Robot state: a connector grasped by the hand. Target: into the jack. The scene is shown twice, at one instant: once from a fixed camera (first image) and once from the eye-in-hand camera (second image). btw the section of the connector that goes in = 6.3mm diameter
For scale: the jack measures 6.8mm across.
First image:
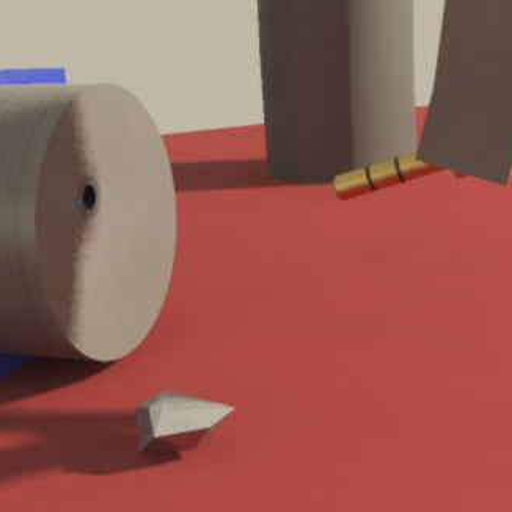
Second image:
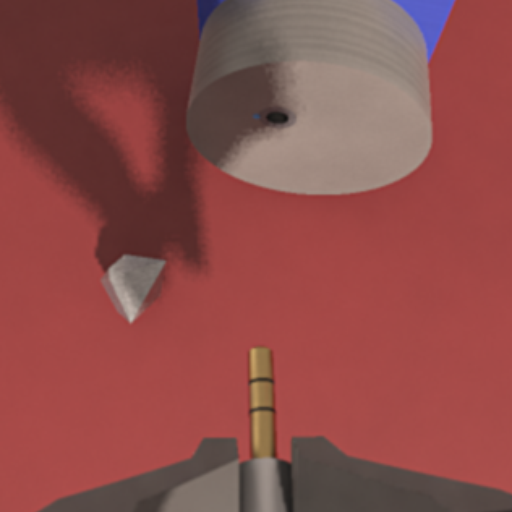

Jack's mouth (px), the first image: [89, 197]
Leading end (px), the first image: [336, 189]
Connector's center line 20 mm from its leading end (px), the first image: [412, 166]
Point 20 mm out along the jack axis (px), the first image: [156, 198]
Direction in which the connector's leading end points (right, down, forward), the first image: [-0.92, 0.24, 0.32]
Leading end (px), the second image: [260, 350]
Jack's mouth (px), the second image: [277, 117]
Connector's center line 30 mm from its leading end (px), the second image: [264, 466]
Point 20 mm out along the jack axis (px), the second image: [271, 176]
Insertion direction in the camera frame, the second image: [0.12, -0.95, 0.29]
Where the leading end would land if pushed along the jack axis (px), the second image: [283, 113]
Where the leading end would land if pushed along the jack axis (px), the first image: [91, 185]
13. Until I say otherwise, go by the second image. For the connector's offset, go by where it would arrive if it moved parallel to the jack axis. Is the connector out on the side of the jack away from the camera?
No
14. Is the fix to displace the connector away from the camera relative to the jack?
Yes
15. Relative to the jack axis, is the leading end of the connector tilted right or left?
Left
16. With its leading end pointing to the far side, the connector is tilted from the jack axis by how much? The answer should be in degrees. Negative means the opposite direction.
16
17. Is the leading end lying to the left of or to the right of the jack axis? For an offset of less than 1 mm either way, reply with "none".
Right
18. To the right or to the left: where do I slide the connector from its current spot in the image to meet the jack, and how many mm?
To the left, 1.6 mm
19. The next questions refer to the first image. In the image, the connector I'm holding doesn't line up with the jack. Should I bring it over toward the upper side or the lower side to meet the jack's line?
lower
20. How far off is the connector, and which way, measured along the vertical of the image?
3.0 mm toward the top
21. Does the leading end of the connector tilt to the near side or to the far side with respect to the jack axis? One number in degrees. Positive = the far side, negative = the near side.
-3
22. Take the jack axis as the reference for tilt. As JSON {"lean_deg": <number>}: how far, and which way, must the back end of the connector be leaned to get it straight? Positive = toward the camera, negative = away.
{"lean_deg": 3}
